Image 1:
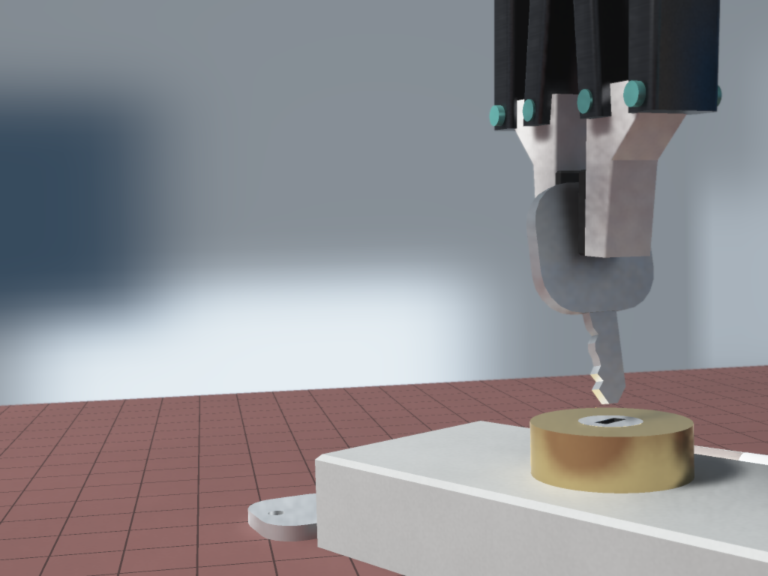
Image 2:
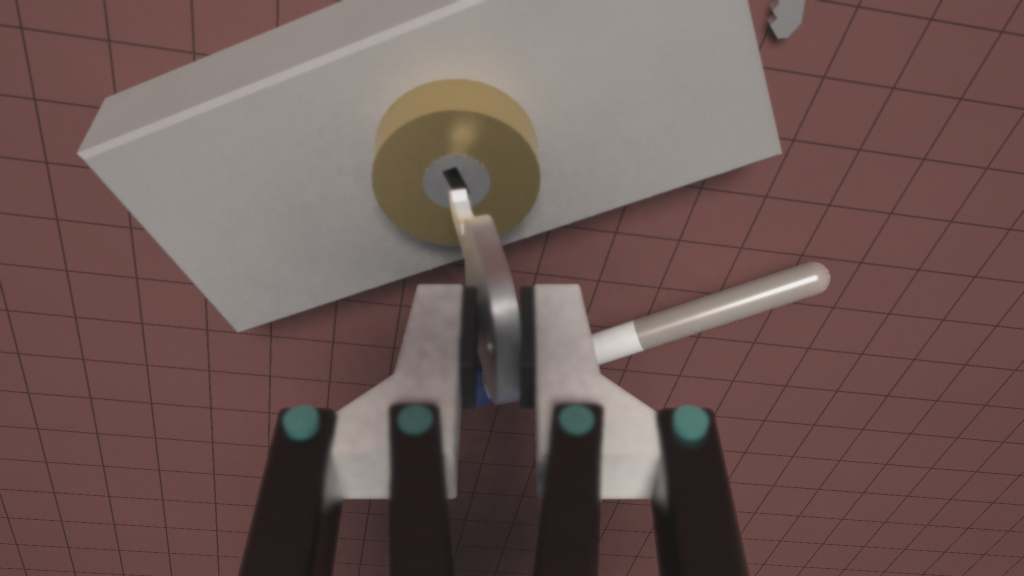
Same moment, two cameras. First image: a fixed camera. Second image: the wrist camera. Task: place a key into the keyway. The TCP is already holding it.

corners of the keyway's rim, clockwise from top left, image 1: (593, 422), (614, 417), (626, 419), (606, 424)
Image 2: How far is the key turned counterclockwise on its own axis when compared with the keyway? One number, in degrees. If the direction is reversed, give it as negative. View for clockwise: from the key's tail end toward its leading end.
-21
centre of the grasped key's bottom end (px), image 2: (456, 193)
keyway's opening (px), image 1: (610, 421)
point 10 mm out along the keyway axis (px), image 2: (456, 216)
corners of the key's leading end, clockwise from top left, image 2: (448, 190), (463, 188), (463, 196), (449, 198)
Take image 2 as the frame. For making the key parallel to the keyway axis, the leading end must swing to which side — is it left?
no
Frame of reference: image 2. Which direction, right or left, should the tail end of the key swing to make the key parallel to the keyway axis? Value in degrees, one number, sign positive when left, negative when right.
10
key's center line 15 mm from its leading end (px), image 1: (600, 328)
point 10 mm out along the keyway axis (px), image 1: (609, 370)
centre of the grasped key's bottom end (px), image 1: (609, 403)
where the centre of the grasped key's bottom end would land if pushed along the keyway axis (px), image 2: (456, 181)
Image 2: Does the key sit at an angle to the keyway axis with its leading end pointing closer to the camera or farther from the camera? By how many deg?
1° farther
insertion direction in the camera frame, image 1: [0.03, 1.00, 0.05]
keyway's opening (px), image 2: (456, 182)
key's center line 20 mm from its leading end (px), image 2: (477, 263)
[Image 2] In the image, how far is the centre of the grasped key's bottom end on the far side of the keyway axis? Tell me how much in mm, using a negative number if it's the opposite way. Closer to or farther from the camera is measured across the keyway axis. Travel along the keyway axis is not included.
-0.1
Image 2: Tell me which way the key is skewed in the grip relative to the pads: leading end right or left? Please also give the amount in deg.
13° left
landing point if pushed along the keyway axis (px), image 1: (610, 421)
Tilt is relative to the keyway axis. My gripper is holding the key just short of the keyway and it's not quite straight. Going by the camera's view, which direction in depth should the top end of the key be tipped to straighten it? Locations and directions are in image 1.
Toward the camera
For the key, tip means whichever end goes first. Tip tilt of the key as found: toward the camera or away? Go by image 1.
As found, the tip is tilted 8° toward the camera.
